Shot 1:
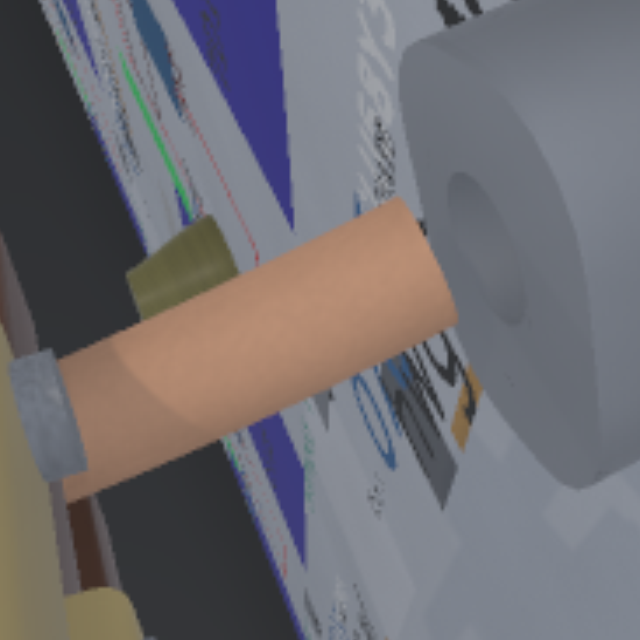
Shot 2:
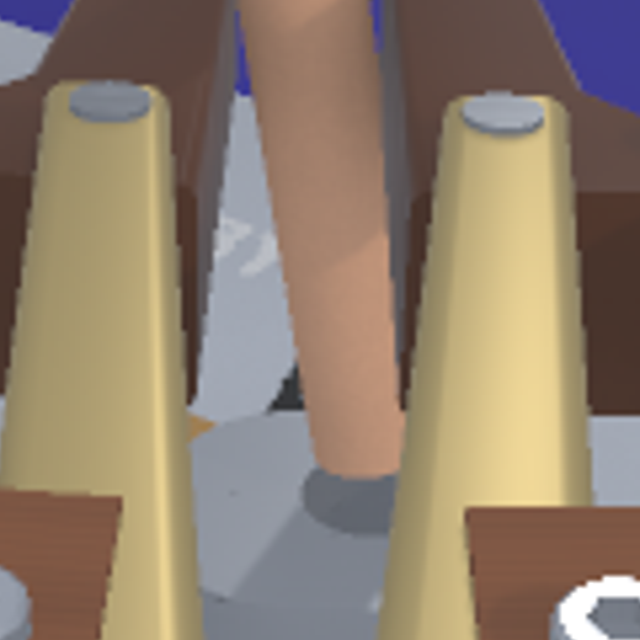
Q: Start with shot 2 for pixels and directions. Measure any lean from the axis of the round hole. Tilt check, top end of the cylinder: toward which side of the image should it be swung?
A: Right
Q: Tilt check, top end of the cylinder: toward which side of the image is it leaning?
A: Left
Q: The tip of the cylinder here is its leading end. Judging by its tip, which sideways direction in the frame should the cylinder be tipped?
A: Left
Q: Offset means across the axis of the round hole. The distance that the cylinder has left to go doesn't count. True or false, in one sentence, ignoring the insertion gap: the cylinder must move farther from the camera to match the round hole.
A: False, it must not move farther from the camera.
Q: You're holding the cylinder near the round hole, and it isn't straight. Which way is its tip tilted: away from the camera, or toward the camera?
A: toward
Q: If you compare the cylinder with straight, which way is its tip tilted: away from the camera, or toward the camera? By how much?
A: Toward the camera, 7 degrees
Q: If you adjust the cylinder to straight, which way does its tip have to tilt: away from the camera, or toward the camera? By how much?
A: Away from the camera, 7 degrees
